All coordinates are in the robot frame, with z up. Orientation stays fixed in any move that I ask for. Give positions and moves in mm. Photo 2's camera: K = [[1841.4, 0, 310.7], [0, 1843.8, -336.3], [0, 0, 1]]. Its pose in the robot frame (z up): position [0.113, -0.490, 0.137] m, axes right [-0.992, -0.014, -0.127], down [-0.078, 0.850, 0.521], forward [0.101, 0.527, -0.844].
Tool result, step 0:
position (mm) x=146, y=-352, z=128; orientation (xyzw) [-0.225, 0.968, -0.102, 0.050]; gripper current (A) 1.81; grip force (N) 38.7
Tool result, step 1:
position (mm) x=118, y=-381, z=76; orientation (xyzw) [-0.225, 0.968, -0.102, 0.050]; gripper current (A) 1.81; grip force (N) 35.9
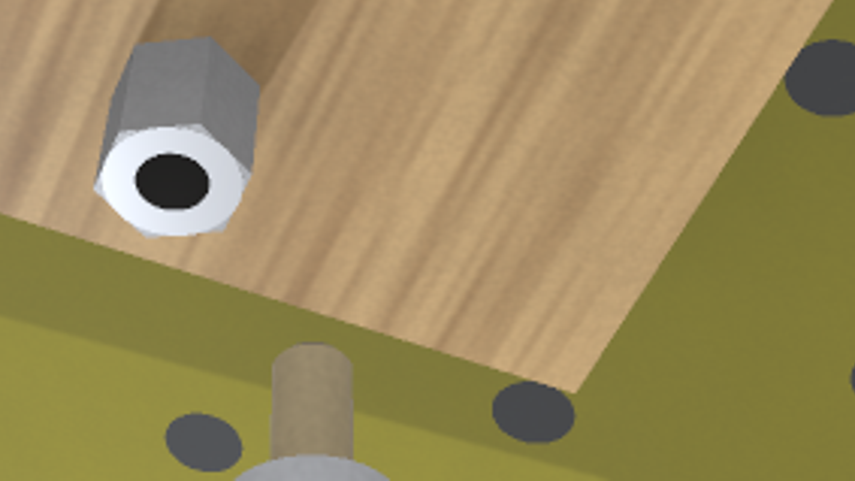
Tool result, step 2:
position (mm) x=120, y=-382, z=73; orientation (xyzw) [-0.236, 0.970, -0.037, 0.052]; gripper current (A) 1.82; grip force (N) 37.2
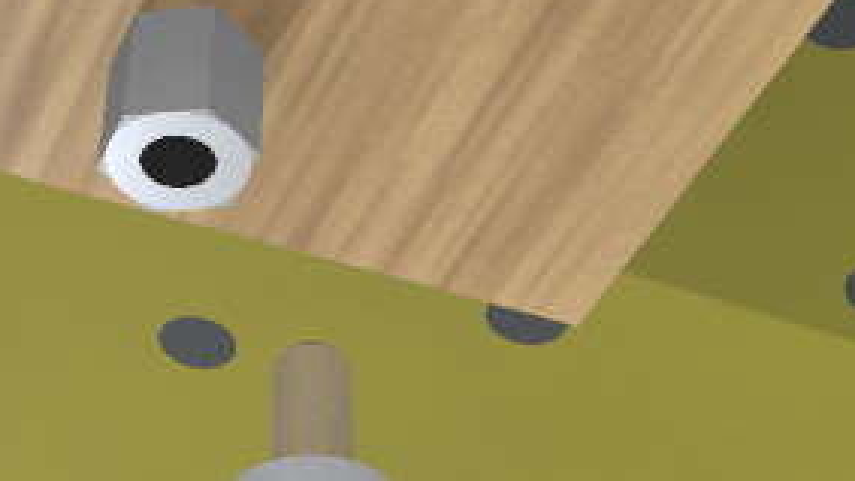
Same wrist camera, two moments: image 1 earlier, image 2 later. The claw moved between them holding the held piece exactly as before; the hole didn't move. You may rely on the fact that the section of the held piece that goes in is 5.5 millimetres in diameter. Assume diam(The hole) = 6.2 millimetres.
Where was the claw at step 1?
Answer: x=118, y=-381, z=76
